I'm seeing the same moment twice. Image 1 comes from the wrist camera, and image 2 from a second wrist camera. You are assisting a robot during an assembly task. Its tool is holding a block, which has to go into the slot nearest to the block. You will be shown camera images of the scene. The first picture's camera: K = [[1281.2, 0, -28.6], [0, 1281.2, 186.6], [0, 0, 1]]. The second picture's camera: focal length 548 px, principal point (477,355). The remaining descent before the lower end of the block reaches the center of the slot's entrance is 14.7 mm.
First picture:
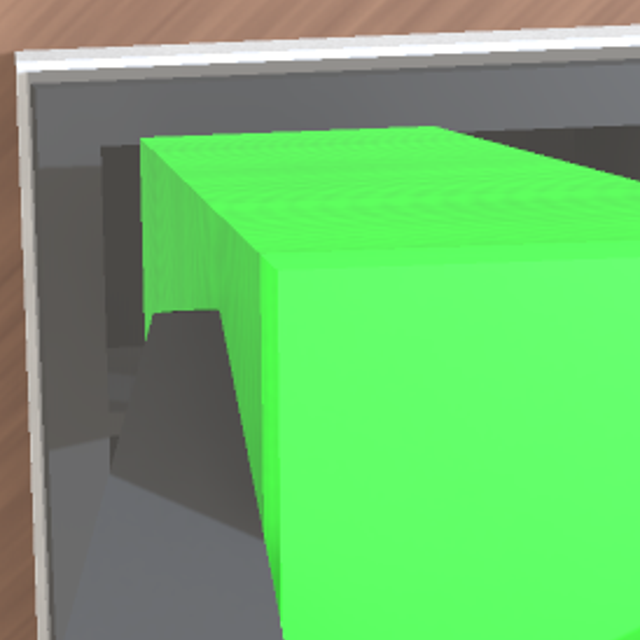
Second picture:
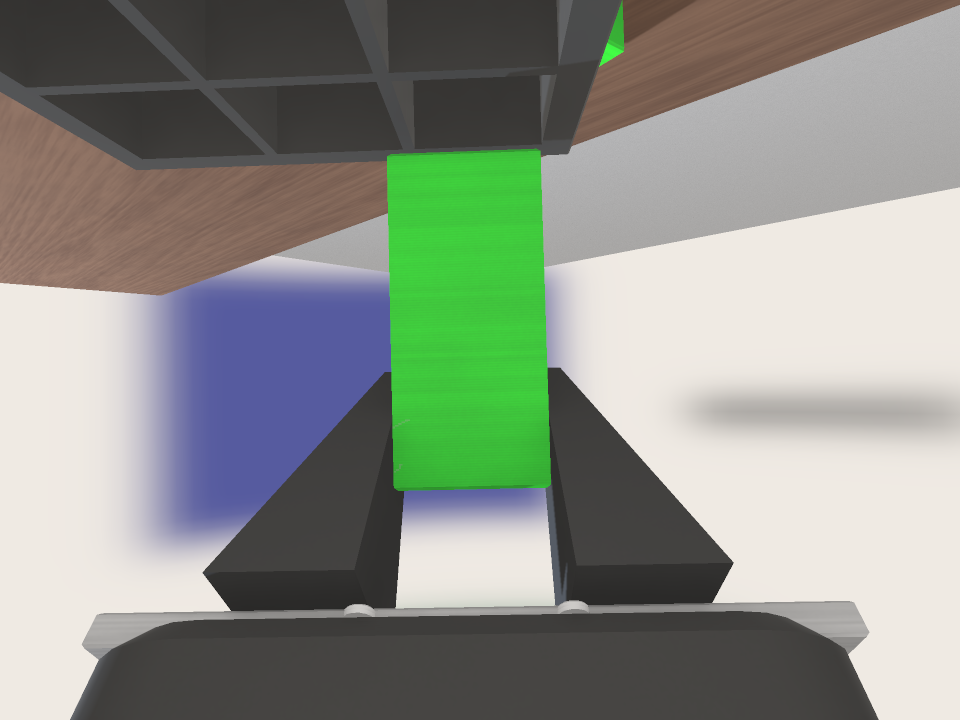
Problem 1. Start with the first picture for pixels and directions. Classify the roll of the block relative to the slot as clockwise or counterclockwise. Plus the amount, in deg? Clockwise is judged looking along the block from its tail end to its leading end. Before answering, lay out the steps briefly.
Across its leading end, its midline runs from (149,278) to (422,268)
Matched to the slot, that would run from (149,278) to (422,268)
So it's rolled about 0°
Answer: 0°
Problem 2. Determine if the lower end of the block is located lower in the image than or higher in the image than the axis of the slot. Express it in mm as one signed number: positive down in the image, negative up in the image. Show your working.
Leading end at (285,273), slot at (241,276)
Gap along the axis ≈ 14.7 mm
Pushed straight in, it lands at (262,251)
Its miss has a component of 24.6 px up in the image
Scale that way ≈ 7.18 px/mm
Offset = 24.6 / 7.18 = 3.4 mm
Answer: -3.4
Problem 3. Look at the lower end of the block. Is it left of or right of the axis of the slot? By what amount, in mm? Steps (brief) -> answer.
Leading end at (285,273), slot at (241,276)
Gap along the axis ≈ 14.7 mm
Pushed straight in, it lands at (262,251)
Its miss has a component of 20.9 px right
Scale that way ≈ 7.34 px/mm
Offset = 20.9 / 7.34 = 2.8 mm
Answer: 2.8 mm right
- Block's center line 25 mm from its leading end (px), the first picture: (336,321)
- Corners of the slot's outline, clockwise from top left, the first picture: (100,146), (378,135), (378,403), (108,412)
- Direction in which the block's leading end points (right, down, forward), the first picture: [0.03, -0.14, 0.99]
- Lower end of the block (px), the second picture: (466,177)
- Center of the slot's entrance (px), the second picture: (476,116)
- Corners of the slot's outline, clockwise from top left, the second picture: (391,81), (556,74), (541,144), (414,149)
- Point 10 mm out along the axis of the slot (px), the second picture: (477,154)
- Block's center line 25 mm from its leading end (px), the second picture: (469,271)
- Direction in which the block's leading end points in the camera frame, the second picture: [-0.03, -1.00, 0.04]
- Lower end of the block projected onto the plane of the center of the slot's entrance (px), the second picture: (465,123)
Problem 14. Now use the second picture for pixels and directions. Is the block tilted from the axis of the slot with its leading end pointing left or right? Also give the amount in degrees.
0°
